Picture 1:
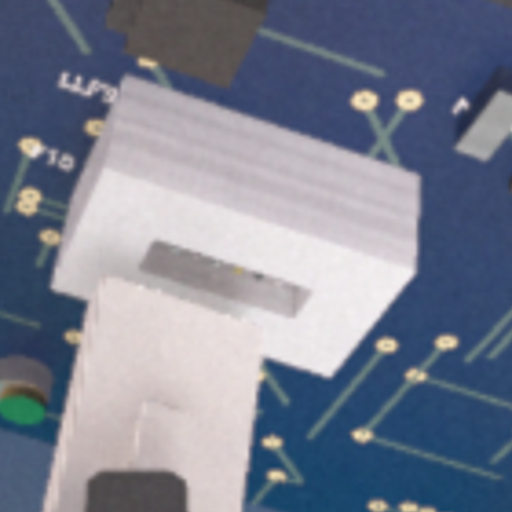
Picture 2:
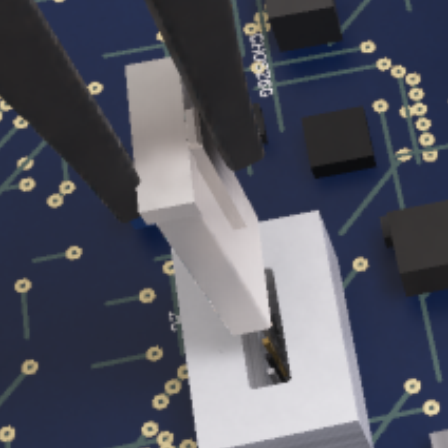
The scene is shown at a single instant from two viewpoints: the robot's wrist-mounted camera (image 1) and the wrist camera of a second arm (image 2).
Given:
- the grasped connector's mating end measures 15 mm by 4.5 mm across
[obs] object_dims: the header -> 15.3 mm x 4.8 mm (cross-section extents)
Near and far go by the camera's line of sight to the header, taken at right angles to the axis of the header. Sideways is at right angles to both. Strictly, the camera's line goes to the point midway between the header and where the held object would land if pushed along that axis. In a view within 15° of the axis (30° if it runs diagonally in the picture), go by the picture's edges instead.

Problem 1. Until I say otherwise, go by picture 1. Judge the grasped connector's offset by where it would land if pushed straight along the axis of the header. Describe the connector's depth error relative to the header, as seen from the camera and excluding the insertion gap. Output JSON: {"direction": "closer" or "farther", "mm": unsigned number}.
{"direction": "closer", "mm": 1.1}
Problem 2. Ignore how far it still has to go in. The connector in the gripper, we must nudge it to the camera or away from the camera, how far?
Away from the camera, 1.1 mm.
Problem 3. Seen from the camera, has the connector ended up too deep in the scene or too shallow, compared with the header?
Too shallow
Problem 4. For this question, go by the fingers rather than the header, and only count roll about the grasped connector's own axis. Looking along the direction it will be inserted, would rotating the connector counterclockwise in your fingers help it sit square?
Yes
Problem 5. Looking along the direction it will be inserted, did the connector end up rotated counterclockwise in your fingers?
No
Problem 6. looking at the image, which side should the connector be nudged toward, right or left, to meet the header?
right
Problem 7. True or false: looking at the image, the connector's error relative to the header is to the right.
False
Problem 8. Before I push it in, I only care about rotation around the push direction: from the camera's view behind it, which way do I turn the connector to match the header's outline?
Counterclockwise
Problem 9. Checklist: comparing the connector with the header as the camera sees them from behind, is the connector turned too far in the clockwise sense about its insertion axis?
Yes
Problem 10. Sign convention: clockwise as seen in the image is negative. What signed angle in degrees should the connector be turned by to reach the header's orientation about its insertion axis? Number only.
2
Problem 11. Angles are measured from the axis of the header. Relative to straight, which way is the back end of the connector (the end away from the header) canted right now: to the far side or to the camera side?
Far side
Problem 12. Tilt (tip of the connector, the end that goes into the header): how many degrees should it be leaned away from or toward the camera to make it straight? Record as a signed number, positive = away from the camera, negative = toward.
2°
